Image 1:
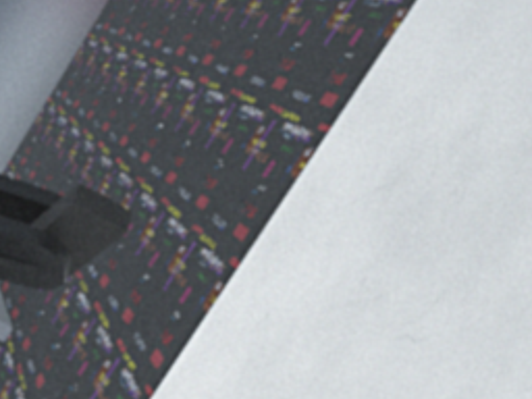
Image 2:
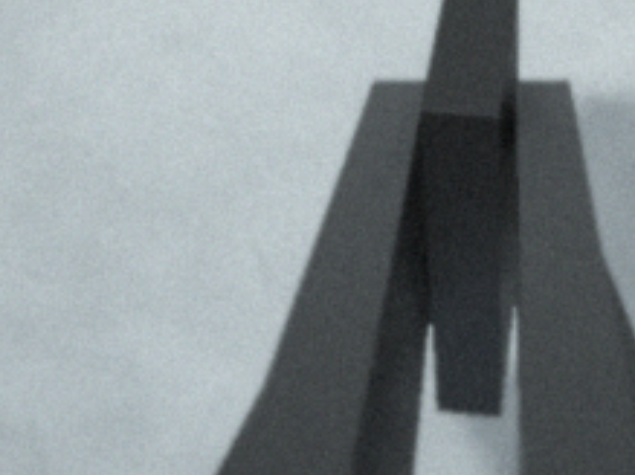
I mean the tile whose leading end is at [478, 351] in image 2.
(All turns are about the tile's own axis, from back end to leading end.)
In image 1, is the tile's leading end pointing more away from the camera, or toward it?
toward
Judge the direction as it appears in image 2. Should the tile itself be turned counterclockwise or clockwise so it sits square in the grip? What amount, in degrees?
6 degrees counterclockwise
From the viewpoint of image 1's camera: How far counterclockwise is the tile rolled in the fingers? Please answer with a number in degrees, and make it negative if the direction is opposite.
6
